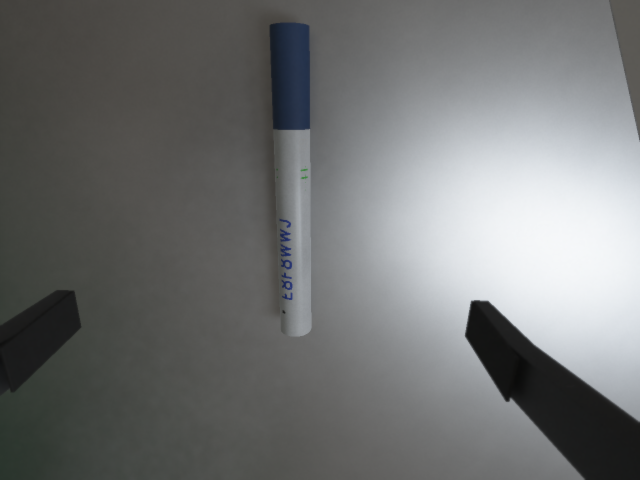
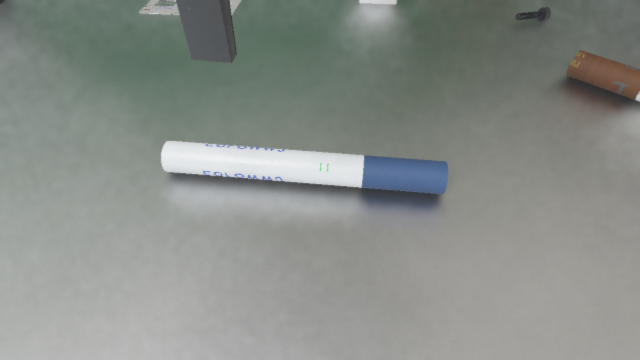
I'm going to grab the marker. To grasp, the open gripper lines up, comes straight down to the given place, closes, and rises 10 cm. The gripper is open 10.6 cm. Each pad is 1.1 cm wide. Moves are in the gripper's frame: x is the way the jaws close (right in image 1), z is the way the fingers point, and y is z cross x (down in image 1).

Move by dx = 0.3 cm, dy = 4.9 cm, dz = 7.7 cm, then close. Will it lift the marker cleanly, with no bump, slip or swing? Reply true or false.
false

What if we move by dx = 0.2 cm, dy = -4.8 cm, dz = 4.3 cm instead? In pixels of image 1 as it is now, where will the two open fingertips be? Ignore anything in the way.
[133, 118] and [450, 128]

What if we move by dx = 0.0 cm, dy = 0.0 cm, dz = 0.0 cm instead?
[76, 309] and [465, 318]

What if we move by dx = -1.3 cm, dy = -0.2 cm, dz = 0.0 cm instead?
[29, 302] and [422, 311]

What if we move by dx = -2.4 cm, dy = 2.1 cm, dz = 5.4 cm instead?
[101, 288] and [355, 294]
